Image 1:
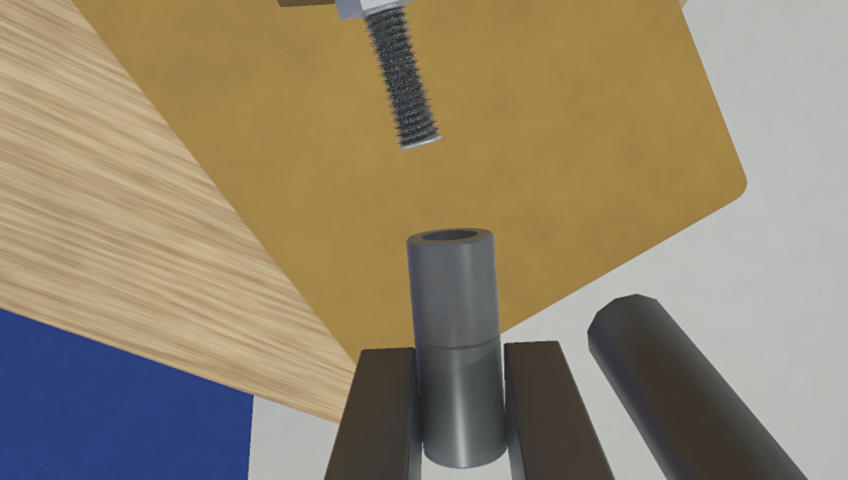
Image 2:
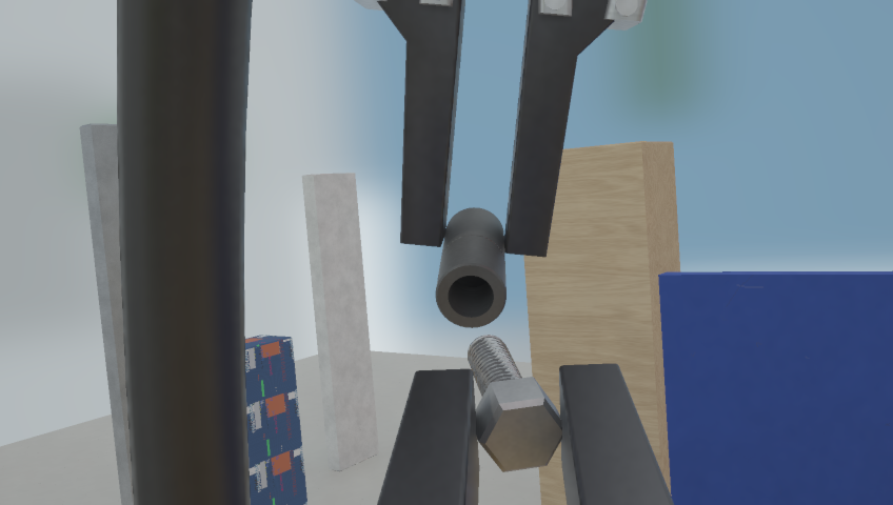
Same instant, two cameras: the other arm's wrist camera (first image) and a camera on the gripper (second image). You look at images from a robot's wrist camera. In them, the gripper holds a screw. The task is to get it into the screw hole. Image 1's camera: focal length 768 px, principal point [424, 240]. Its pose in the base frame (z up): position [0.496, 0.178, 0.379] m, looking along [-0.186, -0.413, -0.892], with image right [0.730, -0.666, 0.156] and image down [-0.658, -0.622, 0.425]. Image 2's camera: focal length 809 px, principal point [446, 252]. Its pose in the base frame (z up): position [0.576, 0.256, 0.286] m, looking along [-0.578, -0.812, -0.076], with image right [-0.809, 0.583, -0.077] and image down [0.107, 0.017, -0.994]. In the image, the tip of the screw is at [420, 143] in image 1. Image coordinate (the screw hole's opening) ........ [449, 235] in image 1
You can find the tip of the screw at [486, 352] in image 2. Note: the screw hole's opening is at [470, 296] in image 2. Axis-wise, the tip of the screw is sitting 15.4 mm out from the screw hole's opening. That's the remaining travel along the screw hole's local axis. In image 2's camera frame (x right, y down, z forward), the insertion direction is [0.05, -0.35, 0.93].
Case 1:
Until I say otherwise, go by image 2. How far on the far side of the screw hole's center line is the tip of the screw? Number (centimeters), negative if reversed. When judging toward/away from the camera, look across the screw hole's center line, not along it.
0.5
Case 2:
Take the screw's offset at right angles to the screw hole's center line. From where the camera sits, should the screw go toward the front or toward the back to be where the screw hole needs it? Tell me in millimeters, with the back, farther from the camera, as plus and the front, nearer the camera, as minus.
-5 mm
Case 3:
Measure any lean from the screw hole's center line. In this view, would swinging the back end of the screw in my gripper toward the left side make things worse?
No
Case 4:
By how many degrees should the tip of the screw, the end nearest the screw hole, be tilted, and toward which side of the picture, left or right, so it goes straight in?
11° to the right
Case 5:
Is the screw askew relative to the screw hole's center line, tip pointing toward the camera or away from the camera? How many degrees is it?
Away, 2°
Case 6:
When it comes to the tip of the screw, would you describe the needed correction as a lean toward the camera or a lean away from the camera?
Toward
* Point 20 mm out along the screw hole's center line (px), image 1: [440, 115]
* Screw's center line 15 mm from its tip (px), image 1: [396, 57]
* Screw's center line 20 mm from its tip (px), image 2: [509, 403]
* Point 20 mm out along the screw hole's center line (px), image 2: [468, 340]
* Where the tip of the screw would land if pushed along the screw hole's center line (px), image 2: [487, 318]
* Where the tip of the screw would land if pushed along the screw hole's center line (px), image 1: [427, 232]
